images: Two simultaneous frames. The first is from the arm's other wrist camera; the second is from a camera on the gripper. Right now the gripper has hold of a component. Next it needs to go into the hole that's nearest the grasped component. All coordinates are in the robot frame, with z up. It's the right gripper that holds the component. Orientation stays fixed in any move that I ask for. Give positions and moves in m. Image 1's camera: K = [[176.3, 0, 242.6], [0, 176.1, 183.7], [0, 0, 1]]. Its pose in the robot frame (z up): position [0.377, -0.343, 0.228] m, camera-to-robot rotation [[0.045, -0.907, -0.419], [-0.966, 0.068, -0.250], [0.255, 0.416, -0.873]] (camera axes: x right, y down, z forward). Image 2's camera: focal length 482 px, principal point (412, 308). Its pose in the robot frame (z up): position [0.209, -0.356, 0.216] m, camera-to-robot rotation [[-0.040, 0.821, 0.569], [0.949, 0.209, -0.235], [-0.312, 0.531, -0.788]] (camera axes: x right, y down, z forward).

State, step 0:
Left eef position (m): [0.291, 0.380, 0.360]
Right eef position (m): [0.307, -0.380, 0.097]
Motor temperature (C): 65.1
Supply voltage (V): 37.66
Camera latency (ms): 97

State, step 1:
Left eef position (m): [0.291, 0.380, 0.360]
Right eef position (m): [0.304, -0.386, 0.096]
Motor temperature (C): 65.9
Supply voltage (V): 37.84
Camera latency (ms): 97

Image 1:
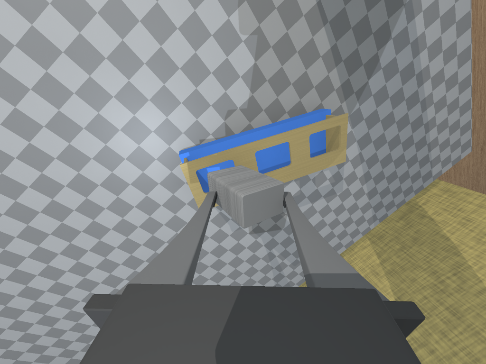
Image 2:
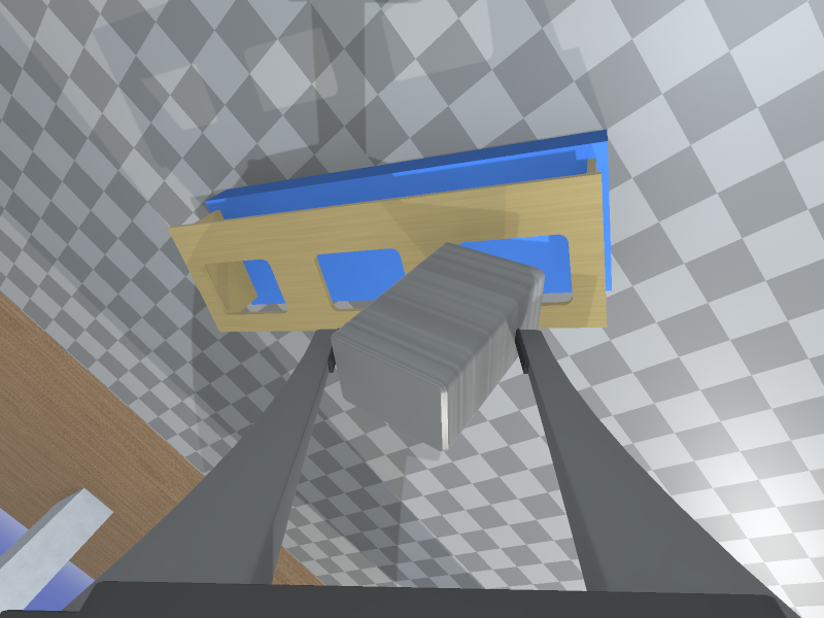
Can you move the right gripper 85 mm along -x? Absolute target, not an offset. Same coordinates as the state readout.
[0.219, -0.386, 0.096]

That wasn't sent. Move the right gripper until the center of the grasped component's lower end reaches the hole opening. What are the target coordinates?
[0.304, -0.379, 0.084]
